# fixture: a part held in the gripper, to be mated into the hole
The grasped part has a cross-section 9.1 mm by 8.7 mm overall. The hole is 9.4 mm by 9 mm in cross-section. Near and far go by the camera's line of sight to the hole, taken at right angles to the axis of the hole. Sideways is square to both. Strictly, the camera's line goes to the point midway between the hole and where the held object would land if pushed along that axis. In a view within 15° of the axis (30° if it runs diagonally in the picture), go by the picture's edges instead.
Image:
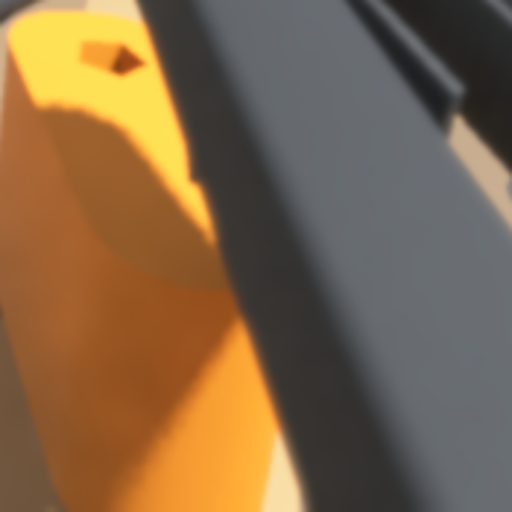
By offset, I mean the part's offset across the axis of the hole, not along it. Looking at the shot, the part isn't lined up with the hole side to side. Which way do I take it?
Left
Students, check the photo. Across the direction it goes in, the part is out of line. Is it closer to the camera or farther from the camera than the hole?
Closer
